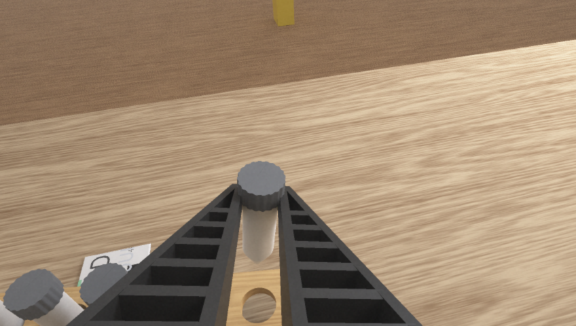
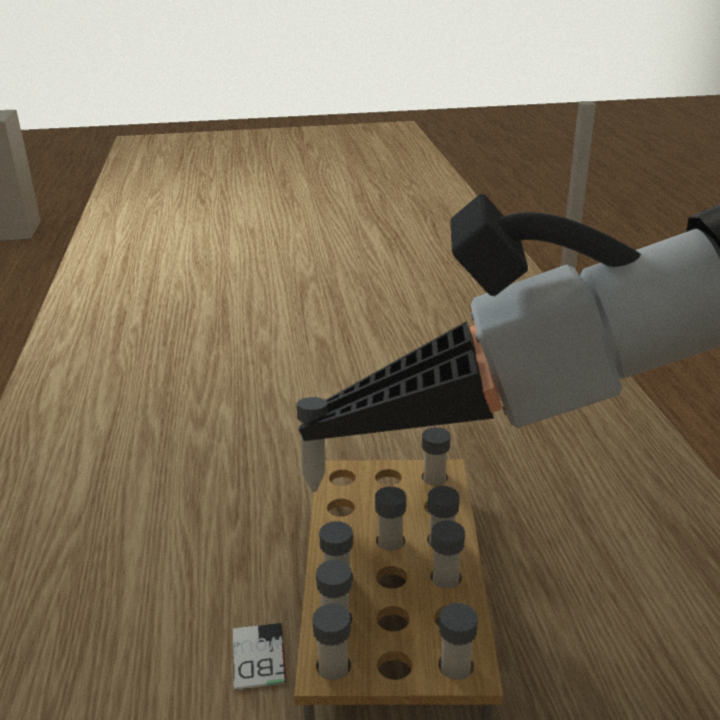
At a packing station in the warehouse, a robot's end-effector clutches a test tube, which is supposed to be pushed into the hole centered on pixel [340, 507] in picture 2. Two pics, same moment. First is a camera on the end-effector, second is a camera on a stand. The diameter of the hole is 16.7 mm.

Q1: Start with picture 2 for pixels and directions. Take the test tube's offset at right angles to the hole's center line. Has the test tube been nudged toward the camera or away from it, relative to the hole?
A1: Away from it
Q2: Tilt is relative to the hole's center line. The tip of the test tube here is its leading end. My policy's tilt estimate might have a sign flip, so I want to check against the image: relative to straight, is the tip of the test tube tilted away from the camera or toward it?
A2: The tip is tilted toward the camera.
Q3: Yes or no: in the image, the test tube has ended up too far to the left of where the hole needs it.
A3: Yes
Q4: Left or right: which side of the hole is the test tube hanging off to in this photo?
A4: left
